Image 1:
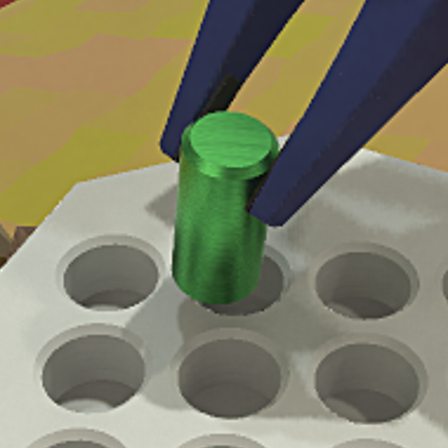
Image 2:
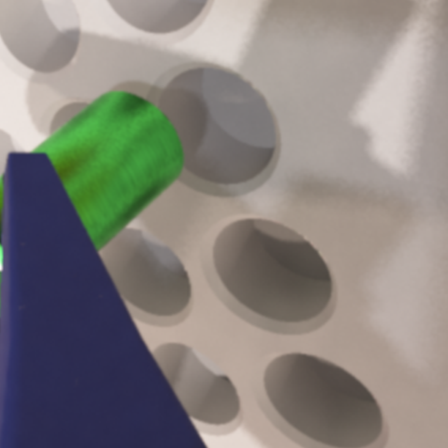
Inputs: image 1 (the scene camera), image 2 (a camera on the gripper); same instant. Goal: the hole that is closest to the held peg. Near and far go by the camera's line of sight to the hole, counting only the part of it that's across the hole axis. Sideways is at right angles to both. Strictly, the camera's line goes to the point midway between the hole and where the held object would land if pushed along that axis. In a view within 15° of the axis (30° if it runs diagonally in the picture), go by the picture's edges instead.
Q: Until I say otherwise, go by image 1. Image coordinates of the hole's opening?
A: (236, 275)

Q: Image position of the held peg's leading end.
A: (215, 274)

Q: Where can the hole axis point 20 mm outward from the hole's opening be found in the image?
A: (235, 218)

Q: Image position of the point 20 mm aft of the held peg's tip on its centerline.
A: (221, 220)

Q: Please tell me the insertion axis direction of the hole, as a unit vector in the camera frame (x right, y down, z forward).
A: [0.01, 0.79, 0.61]

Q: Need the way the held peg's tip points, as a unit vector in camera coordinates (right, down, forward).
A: [-0.08, 0.73, 0.67]

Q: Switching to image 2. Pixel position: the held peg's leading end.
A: (139, 135)

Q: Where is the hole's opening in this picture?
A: (207, 132)

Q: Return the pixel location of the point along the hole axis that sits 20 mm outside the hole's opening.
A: (148, 178)

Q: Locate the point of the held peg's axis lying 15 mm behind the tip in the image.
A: (92, 176)

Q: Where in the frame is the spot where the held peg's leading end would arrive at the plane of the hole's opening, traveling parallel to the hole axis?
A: (164, 118)

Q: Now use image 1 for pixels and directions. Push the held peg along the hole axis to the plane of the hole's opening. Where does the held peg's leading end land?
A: (216, 298)

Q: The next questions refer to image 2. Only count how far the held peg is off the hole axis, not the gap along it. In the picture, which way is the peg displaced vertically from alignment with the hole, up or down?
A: Up

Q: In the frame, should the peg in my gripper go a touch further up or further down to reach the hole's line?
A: down

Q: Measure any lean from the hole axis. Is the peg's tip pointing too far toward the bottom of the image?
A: No

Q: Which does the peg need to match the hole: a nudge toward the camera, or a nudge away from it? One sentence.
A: It needs a nudge toward the camera.

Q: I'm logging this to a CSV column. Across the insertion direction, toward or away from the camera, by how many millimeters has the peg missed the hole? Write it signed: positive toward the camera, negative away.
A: -6.3

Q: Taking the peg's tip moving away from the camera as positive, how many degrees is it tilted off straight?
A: -6°

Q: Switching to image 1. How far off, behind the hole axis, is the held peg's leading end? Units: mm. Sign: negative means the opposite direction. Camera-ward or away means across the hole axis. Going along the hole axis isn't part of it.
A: -8.2

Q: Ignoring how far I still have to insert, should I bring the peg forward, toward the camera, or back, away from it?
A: I should bring it back.
